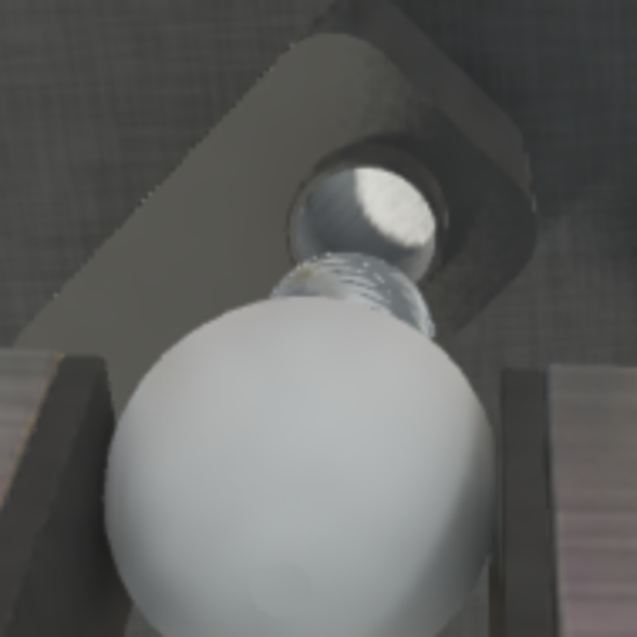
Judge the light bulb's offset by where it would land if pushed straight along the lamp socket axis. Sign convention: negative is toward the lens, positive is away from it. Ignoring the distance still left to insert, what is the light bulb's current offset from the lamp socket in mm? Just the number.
-3
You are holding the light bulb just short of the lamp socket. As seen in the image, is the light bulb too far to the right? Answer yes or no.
Yes
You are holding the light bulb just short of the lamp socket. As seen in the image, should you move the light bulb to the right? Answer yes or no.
No
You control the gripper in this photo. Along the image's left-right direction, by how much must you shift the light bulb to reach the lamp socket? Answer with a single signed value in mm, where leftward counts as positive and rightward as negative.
+1 mm
